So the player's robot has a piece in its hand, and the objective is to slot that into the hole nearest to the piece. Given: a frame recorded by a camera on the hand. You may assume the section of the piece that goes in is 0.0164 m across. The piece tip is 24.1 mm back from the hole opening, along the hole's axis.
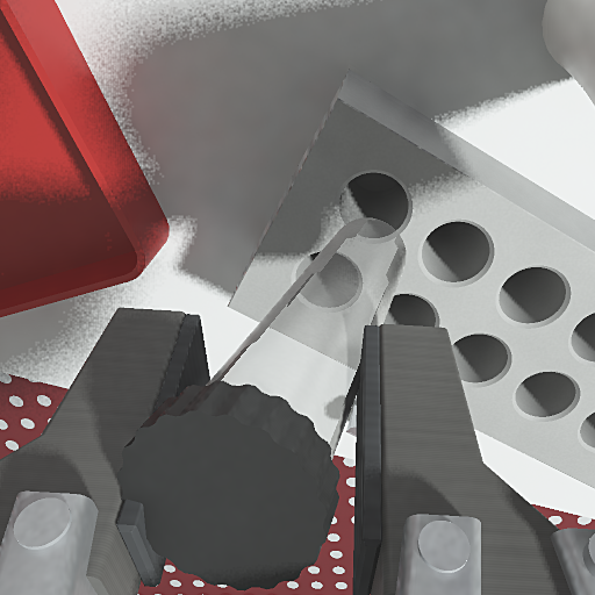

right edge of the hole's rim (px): (408, 211)
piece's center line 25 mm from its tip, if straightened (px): (363, 314)
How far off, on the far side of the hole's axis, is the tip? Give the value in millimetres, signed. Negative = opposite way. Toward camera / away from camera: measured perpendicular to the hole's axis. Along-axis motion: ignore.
+1.0
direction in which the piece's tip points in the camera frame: [0.21, -0.39, 0.90]
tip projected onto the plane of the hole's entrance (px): (372, 211)
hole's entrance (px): (373, 208)
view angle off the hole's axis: 21.7°
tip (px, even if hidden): (369, 253)
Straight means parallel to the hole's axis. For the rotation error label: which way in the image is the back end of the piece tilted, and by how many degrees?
Left, 8.2°
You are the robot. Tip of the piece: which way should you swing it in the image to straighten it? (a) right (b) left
b
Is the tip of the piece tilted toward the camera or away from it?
away
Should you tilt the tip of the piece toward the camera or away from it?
toward
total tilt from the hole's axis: 11.8°
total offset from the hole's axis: 1.0 mm
